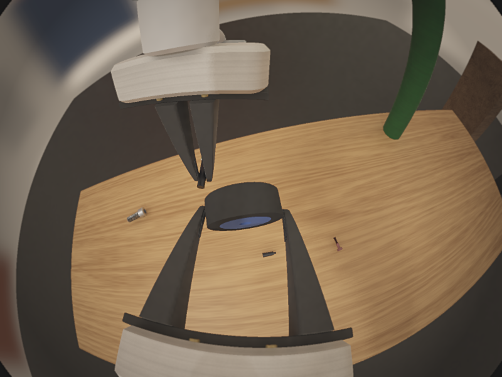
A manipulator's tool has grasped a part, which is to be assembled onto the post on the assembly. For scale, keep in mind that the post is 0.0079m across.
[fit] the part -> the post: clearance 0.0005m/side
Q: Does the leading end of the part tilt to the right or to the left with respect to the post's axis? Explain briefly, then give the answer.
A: Leading end at (241, 196)
20 mm back along its center line: (245, 222)
If it were straight, that would be at (239, 222)
The difference has a component of 5.6 px to the right
At about 1.38 px/mm, that's 5.6 / 1.38 = 4.1 mm
Its rear end leans asin(4.1 / 20) = 12° that way, so its leading end points to the left
=> Left
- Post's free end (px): (200, 187)
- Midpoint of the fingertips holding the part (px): (244, 209)
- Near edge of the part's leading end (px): (248, 181)
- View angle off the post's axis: 68 degrees
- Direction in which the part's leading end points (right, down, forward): [-0.16, -0.92, 0.35]
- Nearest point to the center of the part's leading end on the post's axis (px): (197, 207)
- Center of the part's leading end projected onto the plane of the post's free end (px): (243, 172)
